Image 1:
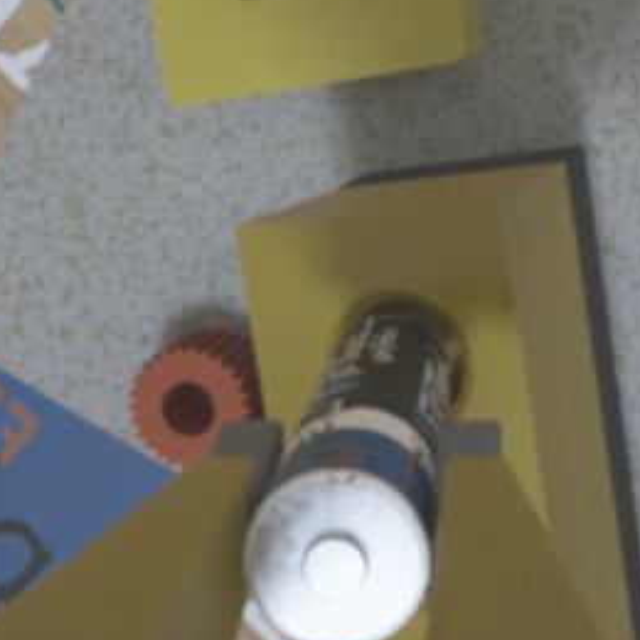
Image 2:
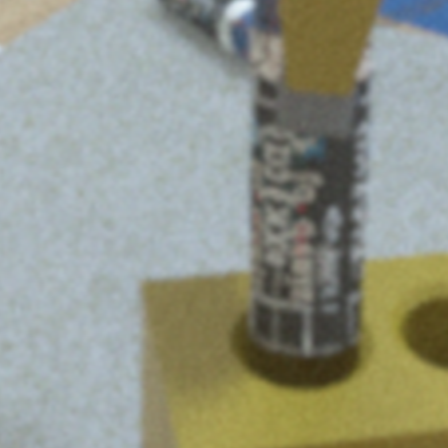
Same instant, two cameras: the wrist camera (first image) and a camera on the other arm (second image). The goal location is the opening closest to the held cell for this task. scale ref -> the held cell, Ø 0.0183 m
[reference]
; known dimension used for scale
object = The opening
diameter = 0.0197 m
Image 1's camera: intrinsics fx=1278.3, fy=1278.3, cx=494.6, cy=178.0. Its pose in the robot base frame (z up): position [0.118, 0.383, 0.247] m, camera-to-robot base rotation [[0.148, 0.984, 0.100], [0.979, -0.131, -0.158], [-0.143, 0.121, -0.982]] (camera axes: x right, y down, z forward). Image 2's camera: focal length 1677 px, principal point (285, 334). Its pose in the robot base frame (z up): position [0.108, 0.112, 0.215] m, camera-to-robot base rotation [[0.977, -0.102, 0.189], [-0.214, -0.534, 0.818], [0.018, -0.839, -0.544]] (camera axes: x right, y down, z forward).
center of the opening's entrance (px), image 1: (398, 367)
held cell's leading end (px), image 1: (390, 374)
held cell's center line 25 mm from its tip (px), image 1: (374, 430)
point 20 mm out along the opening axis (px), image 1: (344, 409)
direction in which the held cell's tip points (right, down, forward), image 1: [0.00, -0.13, 0.99]
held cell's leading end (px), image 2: (305, 331)
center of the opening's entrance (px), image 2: (301, 341)
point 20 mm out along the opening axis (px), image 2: (309, 247)
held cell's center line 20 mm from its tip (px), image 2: (308, 217)
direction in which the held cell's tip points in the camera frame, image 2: [-0.02, 0.91, 0.42]
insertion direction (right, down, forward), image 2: [-0.05, 0.75, 0.66]
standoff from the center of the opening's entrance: 2.6 mm
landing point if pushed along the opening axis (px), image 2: (304, 343)
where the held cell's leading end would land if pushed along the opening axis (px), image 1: (396, 370)
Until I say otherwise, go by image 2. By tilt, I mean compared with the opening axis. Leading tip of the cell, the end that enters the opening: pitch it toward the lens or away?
Away
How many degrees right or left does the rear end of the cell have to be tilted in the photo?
3° right.
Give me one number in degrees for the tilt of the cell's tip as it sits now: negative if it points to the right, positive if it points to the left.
-3°
